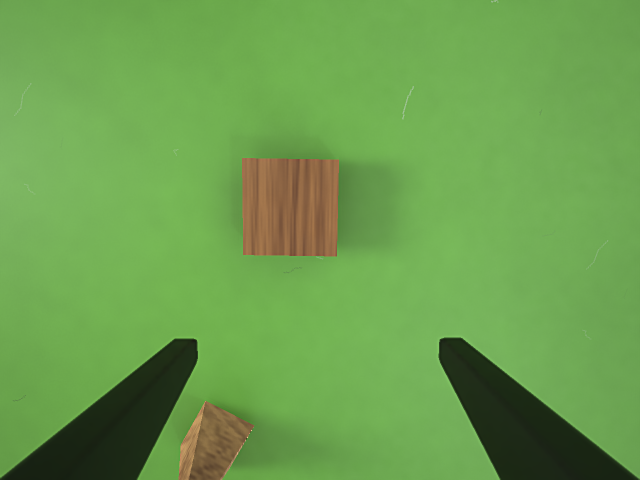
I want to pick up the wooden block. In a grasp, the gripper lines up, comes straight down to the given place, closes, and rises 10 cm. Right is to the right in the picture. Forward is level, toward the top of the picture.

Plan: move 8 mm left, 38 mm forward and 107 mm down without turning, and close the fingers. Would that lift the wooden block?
Yes.
